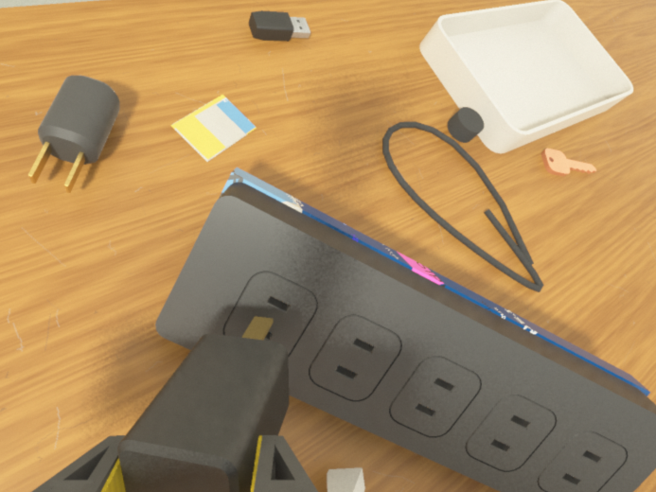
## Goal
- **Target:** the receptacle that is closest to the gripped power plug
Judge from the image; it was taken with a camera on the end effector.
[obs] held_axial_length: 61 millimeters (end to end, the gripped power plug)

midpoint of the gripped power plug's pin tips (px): x=264, y=335
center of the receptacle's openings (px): x=269, y=318
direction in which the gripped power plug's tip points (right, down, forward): [0.21, -0.33, 0.92]
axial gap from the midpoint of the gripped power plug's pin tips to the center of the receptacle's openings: 6 mm
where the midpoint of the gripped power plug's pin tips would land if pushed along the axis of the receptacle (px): x=266, y=325
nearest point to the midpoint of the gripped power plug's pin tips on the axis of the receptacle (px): x=268, y=328
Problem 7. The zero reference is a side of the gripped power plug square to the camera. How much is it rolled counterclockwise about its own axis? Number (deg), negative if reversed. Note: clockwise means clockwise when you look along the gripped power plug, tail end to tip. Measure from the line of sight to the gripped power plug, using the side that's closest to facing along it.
26
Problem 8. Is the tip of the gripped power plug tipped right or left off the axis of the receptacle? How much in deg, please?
right, 11°
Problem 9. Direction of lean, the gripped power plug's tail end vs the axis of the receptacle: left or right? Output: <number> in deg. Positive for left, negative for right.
11
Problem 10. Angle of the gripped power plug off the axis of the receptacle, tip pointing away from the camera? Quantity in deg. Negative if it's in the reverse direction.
-5
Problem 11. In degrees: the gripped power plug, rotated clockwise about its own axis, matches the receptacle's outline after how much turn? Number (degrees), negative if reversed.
29
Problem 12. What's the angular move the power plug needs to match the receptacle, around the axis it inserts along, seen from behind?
29 degrees clockwise
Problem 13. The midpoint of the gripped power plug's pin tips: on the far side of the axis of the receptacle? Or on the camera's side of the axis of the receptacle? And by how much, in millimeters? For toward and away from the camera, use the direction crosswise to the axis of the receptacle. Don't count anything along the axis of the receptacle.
far side, 3 mm
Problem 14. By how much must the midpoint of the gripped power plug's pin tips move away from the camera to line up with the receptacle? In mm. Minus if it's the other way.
-3
